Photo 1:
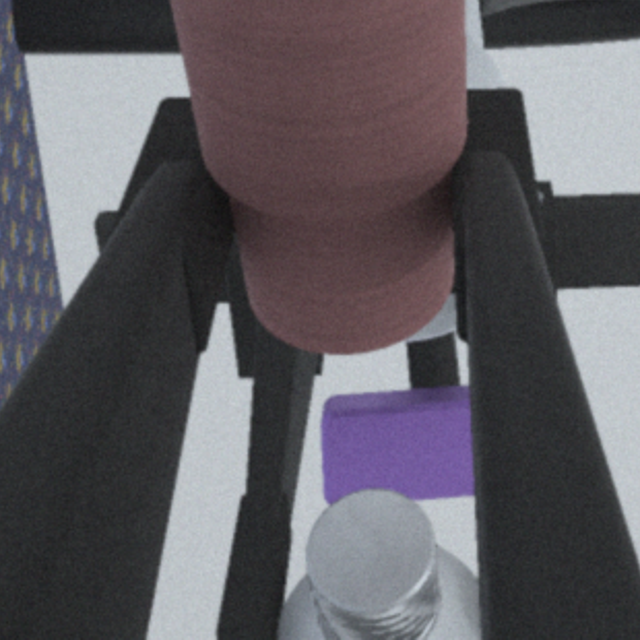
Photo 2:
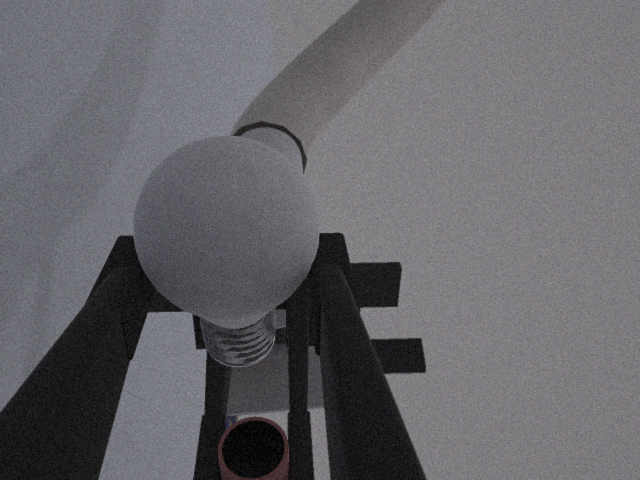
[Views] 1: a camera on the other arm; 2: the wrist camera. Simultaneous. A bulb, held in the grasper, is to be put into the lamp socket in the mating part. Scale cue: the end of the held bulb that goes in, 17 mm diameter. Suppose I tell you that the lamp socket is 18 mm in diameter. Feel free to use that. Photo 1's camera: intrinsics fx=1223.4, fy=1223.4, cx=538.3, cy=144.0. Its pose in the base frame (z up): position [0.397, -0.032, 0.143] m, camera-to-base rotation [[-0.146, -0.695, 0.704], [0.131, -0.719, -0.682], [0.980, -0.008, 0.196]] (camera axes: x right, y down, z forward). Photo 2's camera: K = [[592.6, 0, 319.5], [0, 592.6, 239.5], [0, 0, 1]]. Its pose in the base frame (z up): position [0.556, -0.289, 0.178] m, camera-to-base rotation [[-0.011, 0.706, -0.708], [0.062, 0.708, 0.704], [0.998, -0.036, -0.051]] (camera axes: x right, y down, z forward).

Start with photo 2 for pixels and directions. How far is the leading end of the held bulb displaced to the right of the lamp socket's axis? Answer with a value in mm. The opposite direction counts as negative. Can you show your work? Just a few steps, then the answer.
Leading end at (240, 337), lamp socket at (253, 448)
Gap along the axis ≈ 49.4 mm
Pushed straight in, it lands at (249, 443)
Its miss has a component of 3.2 px left
Scale that way ≈ 3.49 px/mm
Offset = 3.2 / 3.49 = 0.9 mm
Answer: -0.9
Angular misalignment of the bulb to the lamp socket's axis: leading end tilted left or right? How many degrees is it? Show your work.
Leading end at (240, 337)
50 mm back along its center line: (223, 178)
If it were straight, that would be at (224, 160)
The difference has a component of 2.8 px left
At about 5.81 px/mm, that's 2.8 / 5.81 = 0.5 mm
Its rear end leans asin(0.5 / 50) = 1° that way, so its leading end points right
Answer: Right, 1°
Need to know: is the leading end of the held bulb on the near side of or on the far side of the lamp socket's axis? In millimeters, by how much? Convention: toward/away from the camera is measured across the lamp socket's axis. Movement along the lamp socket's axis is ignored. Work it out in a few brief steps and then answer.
Photo 2: leading end at (240, 337), lamp socket at (253, 448)
Photo 1: leading end at (370, 546), lamp socket at (351, 273)
Let g be the gap along the axis, d the offset away from photo 2's camera, and s the offset to the right in photo 2
s ≈ -0.9 mm
In photo 2 it looks 24.8 mm out along the axis: 0.47 g + 0.88 d = 24.8
In photo 1 it looks 34.3 mm out along the axis: 0.67 g + 0.72 d + 0.16 s = 34.3
Solving: g = 49.6 mm, d = 1.7 mm
Answer: Far side, 1.7 mm
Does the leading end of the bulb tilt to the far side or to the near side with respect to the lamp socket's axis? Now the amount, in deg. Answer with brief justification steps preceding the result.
If it were straight, the bulb would be seen about 38° from end-on
It's seen about 33° from end-on
Its rear end leans 38 - 33 = 5° to the near side, so its leading end points to the far side
Answer: Far side, 5°
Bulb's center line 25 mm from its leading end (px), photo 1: (382, 623)
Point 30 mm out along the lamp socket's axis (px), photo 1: (370, 447)
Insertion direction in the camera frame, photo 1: [0.03, -0.74, -0.67]
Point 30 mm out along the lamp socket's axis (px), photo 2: (248, 389)
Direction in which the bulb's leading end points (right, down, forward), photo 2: [-0.04, 0.67, 0.75]
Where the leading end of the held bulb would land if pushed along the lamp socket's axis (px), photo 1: (339, 285)
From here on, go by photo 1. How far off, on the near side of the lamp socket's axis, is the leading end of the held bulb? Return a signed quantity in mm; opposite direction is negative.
1.3
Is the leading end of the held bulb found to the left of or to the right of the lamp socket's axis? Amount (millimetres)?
Left, 1.2 mm
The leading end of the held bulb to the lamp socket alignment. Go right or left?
Right
